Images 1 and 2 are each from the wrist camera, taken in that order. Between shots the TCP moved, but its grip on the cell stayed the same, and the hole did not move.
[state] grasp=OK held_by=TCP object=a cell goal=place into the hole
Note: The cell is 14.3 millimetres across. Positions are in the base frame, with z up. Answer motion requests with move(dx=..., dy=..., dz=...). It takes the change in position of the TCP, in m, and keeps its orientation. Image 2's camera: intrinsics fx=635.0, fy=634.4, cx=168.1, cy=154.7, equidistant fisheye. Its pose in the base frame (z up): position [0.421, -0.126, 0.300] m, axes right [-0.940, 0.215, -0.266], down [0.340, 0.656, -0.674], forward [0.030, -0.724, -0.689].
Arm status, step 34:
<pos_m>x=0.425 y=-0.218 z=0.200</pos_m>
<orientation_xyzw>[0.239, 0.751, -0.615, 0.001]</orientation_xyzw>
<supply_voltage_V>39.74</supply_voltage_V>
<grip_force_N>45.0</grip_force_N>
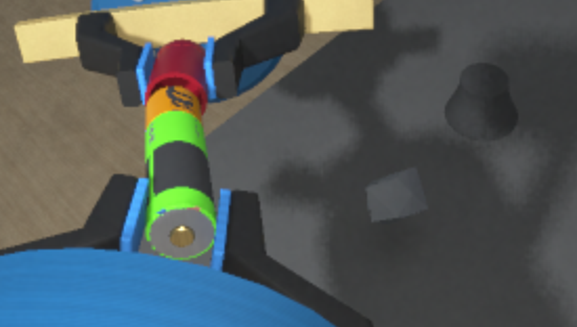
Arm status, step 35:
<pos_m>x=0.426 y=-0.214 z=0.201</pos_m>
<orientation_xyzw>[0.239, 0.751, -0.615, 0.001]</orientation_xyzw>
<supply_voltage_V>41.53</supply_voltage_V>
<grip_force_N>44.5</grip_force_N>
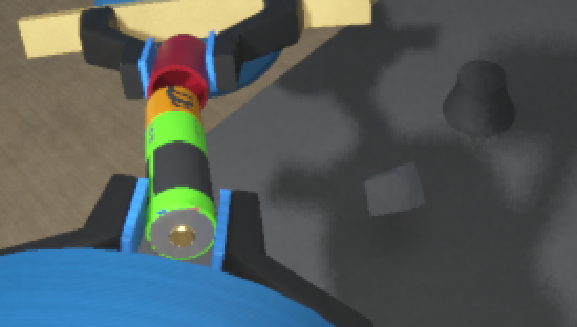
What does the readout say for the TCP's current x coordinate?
0.426

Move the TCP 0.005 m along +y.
move(dx=0.000, dy=0.005, dz=0.000)
